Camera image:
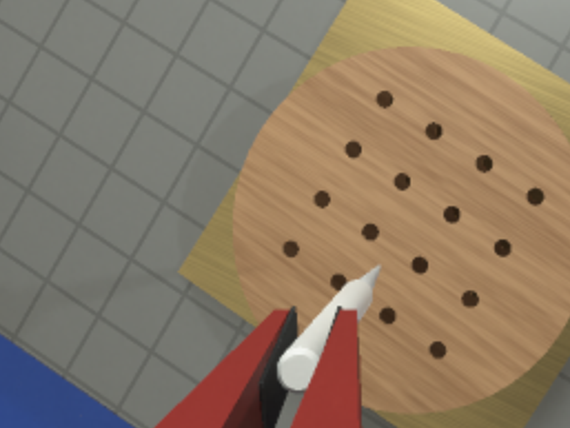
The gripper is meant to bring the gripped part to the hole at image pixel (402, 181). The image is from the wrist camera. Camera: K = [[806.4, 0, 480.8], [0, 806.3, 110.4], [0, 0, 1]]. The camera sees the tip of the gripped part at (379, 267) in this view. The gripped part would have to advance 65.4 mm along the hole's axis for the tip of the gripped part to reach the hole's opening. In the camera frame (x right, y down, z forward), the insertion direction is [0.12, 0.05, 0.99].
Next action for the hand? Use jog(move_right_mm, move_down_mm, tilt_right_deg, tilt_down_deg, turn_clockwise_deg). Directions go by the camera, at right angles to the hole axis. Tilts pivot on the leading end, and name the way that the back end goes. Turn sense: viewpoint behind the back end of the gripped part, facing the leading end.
jog(-7.2, -25.4, -7, -1, 0)
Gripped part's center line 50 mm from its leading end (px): (354, 299)
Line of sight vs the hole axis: 13°
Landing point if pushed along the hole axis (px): (418, 243)
